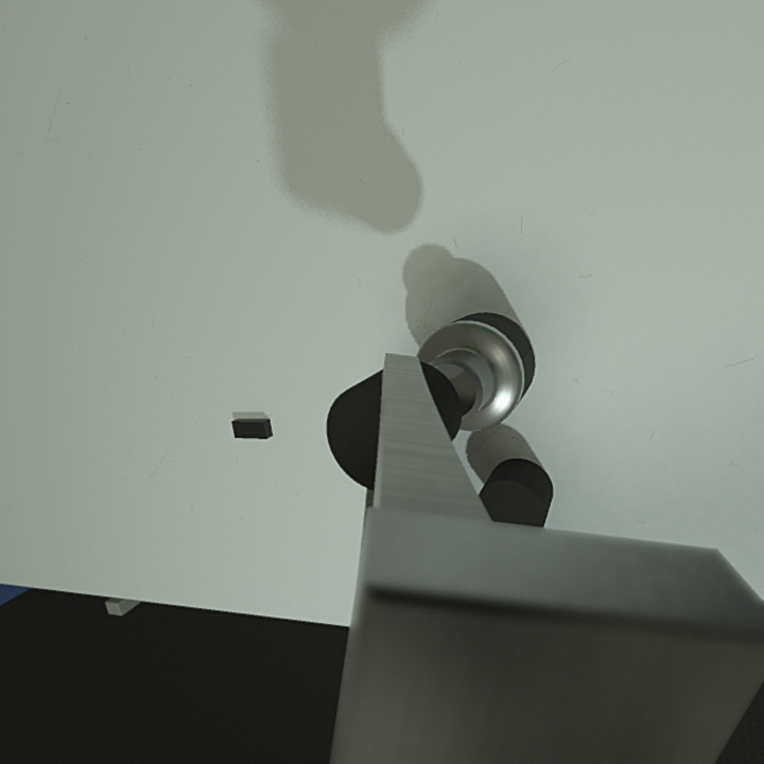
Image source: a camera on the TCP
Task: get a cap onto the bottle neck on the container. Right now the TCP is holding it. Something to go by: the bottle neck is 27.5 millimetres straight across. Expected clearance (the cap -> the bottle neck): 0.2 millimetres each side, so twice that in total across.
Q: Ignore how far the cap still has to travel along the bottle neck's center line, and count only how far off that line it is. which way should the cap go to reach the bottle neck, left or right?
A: left
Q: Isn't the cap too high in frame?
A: Yes
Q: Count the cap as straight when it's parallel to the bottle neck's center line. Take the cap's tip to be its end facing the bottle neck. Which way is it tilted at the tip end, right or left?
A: right
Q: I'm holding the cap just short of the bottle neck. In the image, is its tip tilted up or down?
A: Up
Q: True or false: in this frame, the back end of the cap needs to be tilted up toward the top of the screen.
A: True
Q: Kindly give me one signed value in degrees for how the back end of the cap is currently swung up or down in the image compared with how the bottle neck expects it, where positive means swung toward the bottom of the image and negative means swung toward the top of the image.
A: +3°
